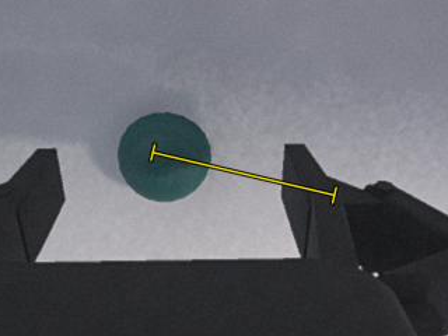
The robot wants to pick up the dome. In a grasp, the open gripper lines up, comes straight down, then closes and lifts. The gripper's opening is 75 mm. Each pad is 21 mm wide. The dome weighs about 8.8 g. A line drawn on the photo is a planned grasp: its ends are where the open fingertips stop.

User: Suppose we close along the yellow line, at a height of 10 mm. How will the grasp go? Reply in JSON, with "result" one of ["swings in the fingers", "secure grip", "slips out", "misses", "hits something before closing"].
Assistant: {"result": "hits something before closing"}
